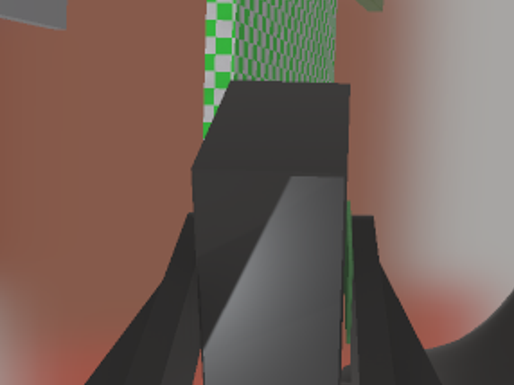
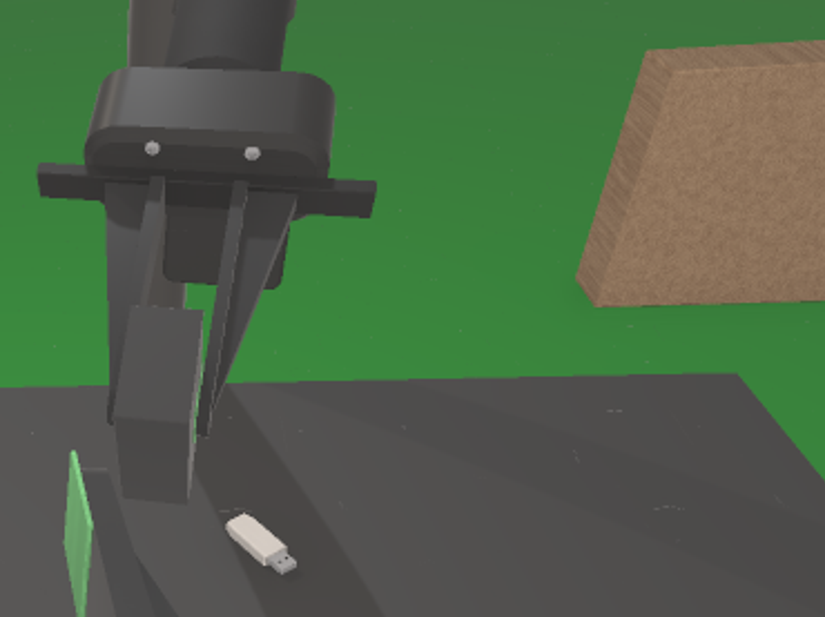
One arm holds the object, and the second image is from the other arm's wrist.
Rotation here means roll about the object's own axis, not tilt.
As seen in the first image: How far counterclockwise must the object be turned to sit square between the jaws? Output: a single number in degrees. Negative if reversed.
0.0
